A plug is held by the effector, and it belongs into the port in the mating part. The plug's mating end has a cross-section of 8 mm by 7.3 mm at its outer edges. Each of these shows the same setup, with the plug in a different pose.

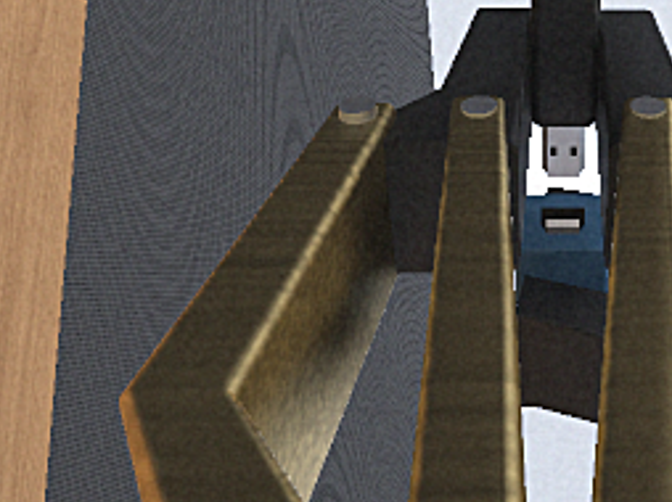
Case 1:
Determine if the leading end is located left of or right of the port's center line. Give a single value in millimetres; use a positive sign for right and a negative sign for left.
0.0
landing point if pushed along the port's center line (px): [562, 220]

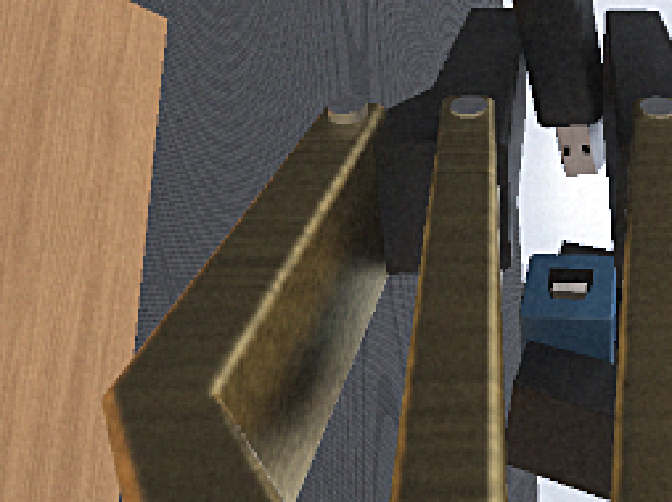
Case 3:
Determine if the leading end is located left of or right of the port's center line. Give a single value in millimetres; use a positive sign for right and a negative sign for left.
3.1
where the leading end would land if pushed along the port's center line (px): [585, 260]

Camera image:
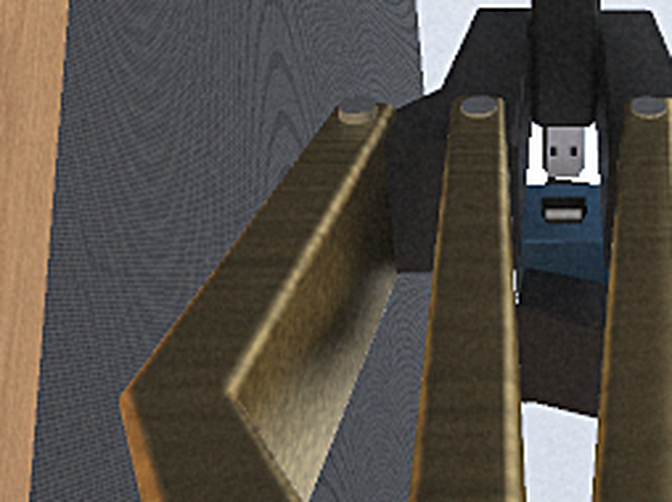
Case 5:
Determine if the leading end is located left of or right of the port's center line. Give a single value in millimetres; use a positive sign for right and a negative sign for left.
-0.2
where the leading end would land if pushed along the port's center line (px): [563, 200]

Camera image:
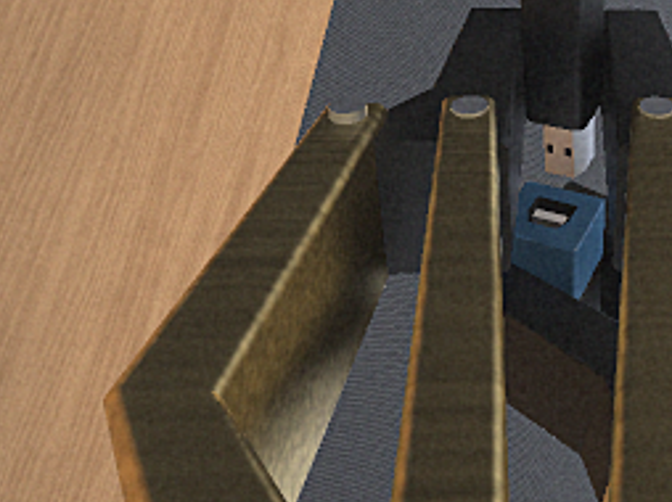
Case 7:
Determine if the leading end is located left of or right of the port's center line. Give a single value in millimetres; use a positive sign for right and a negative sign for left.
3.0
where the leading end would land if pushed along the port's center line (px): [565, 210]

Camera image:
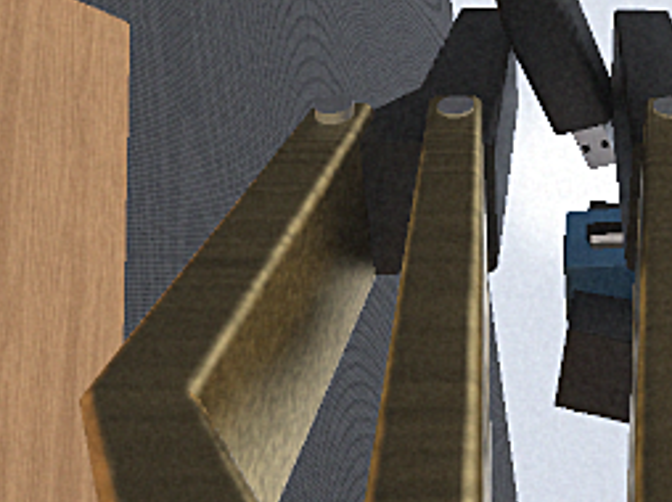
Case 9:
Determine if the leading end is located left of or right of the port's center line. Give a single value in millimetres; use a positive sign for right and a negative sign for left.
0.0
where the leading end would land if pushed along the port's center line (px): [606, 234]

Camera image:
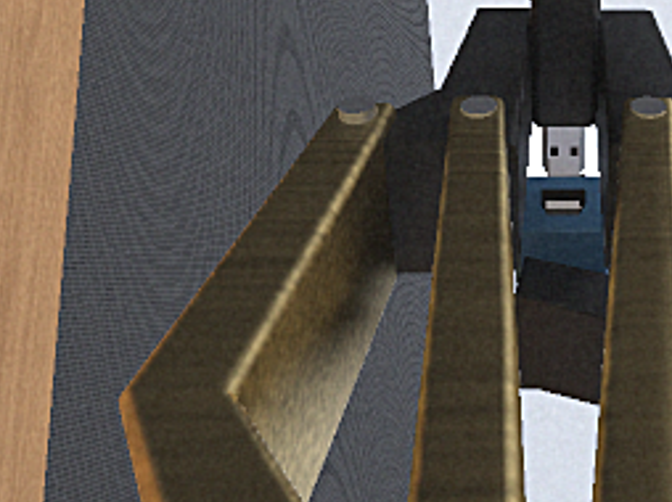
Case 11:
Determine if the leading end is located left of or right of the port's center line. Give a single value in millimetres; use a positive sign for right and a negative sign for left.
0.0
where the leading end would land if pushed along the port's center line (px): [563, 201]
